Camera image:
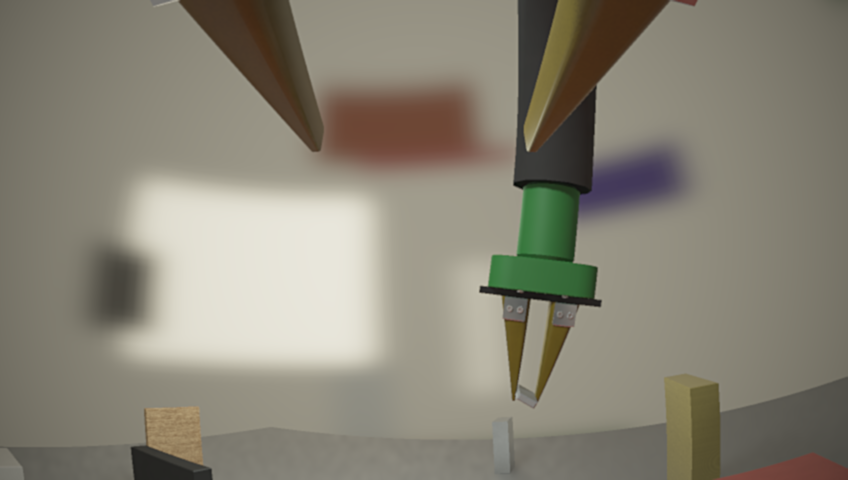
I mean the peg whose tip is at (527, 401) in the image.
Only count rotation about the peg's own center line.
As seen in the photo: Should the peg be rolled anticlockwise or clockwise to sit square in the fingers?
anticlockwise
